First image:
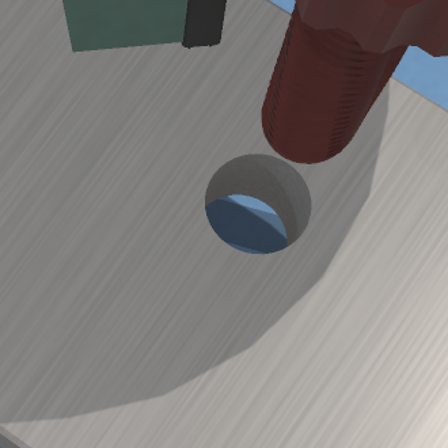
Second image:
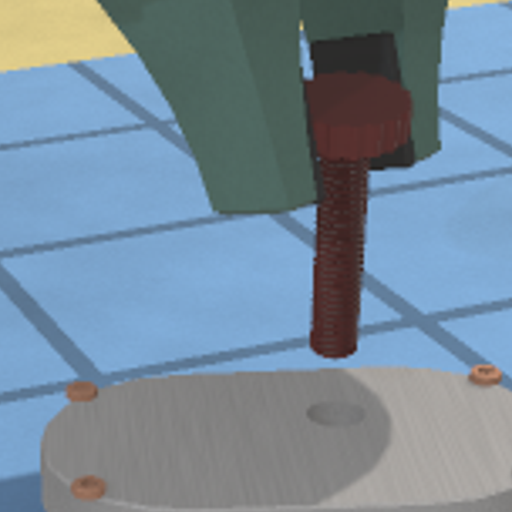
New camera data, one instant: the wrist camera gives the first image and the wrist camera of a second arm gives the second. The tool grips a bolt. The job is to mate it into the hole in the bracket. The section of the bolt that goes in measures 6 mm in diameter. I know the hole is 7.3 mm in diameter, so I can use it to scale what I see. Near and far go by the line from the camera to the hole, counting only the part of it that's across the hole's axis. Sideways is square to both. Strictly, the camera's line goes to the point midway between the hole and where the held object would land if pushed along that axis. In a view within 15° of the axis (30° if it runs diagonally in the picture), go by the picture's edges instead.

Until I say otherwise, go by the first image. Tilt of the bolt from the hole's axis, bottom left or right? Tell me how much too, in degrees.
1° right
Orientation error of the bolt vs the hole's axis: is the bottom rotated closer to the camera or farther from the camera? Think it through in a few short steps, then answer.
If it were straight, the bolt would be seen about 27° from end-on
It's seen about 19° from end-on
Its back end leans 27 - 19 = 8° closer to the camera, so its bottom points farther from the camera
Answer: farther
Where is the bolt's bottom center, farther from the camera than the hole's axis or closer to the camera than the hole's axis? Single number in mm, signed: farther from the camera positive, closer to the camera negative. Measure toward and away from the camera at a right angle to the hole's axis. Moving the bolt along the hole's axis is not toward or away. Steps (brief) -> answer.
The first image: bottom at (307, 120), hole at (258, 203)
The second image: bottom at (333, 347), hole at (335, 413)
Let g be the gap along the axis, d the offset away from the first image's camera, and s the offset to the right in the first image
s ≈ 0.3 mm
In the first image it looks 5.9 mm out along the axis: 0.39 g + 0.92 d = 5.9
In the second image it looks 8.2 mm out along the axis: 0.9 g + 0.43 d + 0.12 s = 8.2
Solving: g = 7.5 mm, d = 3.2 mm
Answer: 3.2
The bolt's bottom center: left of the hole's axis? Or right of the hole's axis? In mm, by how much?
0.3 mm right
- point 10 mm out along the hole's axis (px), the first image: (288, 145)
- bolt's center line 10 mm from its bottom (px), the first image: (334, 61)
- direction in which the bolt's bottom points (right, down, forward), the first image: [0.12, 0.10, 0.99]
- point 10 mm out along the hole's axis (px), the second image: (339, 340)
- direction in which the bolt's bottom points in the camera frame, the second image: [0.05, 0.79, 0.61]
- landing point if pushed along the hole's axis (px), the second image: (331, 402)
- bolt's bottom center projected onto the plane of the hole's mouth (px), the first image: (282, 166)
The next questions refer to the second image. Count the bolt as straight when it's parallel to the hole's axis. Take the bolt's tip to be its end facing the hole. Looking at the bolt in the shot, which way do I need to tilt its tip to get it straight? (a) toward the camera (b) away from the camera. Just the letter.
a
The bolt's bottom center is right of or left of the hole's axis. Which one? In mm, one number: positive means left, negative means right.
0.6
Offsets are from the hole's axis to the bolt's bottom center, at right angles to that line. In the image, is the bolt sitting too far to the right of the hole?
No
